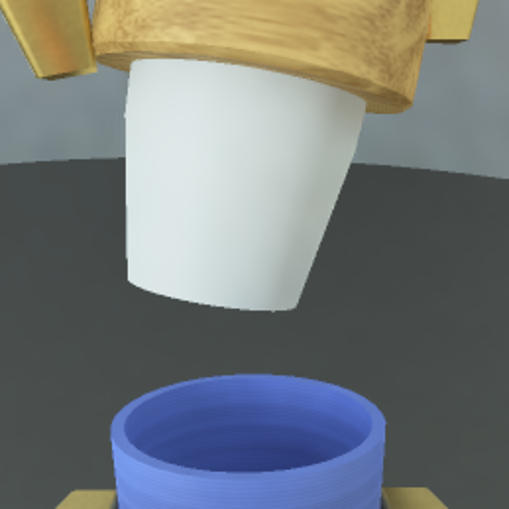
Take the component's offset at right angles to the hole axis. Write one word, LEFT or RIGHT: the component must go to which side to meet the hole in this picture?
RIGHT
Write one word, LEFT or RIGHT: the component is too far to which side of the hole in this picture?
LEFT
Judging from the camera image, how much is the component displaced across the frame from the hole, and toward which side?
3.8 mm toward the left
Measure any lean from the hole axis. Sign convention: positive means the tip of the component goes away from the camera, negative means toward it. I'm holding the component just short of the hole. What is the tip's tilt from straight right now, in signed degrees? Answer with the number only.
-2
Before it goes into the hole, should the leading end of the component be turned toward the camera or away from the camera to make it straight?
away
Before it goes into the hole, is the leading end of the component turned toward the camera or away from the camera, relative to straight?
toward
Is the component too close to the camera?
No.
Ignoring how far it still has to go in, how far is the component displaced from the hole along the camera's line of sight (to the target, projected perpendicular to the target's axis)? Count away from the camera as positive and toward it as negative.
+14.5 mm
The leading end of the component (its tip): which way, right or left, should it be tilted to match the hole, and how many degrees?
Right, 12°
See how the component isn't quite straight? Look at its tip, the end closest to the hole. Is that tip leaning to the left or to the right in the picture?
Left
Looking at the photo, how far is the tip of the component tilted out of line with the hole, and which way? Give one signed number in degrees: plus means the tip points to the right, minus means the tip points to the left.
-12°
